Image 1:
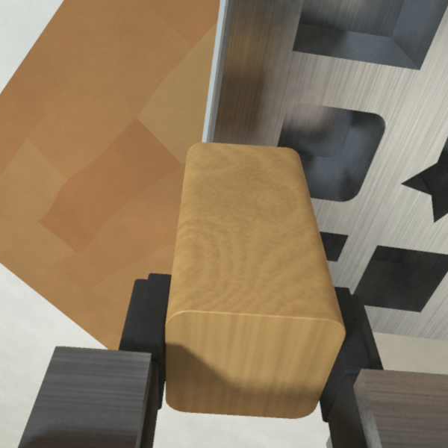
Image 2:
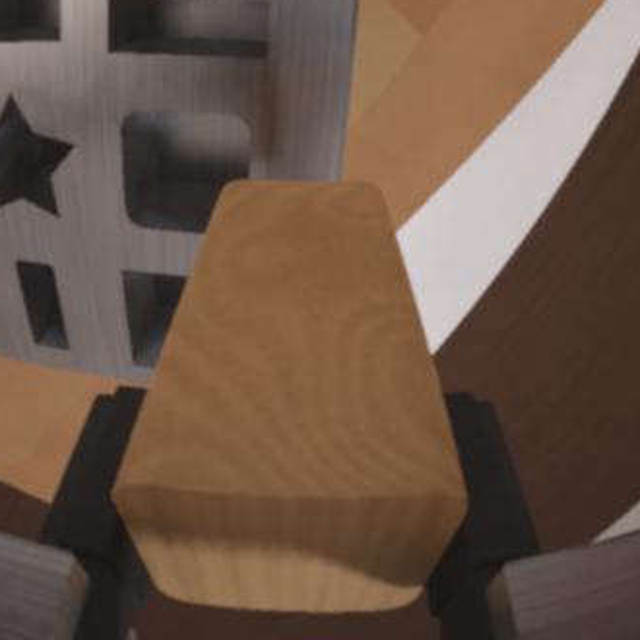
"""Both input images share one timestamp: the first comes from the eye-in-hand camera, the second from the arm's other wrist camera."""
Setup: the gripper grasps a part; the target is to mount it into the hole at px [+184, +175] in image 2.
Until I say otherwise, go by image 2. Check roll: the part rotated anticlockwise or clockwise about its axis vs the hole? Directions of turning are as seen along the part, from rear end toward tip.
Anticlockwise
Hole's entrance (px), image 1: (324, 156)
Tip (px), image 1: (238, 195)
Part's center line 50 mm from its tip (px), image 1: (243, 289)
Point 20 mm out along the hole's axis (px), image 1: (331, 179)
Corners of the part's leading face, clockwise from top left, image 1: (187, 140), (303, 148), (282, 241), (183, 235)
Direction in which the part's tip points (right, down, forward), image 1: [0.03, -0.68, 0.73]
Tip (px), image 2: (301, 253)
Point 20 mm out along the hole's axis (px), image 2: (169, 201)
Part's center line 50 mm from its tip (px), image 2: (295, 409)
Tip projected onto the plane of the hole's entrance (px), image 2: (301, 185)
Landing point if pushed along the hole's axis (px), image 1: (238, 142)
